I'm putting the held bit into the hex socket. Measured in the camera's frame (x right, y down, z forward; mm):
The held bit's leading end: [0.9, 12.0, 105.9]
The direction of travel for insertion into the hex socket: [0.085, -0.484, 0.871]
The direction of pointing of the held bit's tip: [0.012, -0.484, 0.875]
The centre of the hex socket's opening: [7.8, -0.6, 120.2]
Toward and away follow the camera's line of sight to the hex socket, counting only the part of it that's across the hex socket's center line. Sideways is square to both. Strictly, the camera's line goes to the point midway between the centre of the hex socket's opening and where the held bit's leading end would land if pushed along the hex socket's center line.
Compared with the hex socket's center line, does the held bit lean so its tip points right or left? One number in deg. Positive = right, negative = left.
-4
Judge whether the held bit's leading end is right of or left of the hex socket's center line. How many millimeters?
left, 5.0 mm
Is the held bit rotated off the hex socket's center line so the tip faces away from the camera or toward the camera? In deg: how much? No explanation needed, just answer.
0 degrees
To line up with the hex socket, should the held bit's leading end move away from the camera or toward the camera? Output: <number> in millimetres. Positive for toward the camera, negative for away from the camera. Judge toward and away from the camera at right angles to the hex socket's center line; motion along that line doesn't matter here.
4.4
